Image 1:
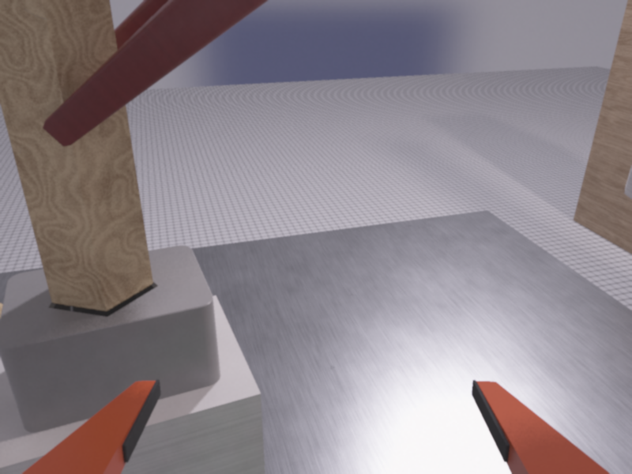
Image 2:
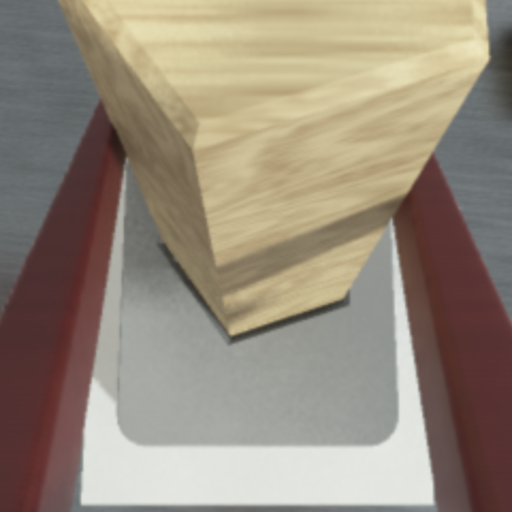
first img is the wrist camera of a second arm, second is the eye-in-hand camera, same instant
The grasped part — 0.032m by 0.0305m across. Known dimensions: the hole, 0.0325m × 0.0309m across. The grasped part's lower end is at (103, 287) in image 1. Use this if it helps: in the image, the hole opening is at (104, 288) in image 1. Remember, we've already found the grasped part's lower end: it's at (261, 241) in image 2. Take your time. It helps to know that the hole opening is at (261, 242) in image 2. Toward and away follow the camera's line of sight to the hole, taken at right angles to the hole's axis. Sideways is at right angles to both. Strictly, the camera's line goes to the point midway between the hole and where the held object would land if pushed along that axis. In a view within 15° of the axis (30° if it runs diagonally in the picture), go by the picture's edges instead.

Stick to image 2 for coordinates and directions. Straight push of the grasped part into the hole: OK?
Yes. It's lined up and straight, so guide it straight in.
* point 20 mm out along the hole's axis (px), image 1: (93, 236)
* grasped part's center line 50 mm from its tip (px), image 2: (264, 163)
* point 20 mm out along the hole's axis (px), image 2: (262, 216)
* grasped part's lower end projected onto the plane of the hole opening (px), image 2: (261, 241)
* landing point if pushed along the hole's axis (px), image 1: (104, 288)

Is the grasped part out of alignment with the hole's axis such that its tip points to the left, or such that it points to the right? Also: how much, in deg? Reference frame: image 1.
left, 0.1°
